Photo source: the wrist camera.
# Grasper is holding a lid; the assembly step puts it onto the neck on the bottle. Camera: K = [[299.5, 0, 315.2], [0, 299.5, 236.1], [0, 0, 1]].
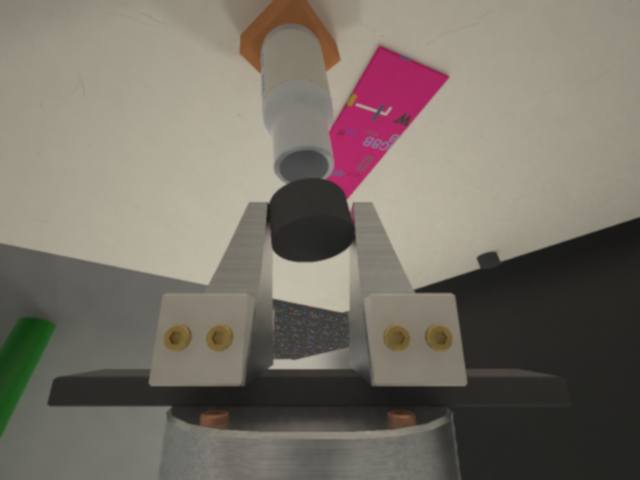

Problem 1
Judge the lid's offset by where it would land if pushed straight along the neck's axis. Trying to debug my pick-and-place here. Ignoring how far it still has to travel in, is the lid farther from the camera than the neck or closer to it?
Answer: Farther
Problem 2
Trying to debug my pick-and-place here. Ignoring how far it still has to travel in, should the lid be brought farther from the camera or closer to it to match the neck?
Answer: Closer
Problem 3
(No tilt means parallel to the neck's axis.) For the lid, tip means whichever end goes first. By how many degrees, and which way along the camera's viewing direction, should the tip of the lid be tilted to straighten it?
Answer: 5° toward the camera
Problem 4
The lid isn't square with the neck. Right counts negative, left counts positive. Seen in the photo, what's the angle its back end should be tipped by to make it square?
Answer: 2°
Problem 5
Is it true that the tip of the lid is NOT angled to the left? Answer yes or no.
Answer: no
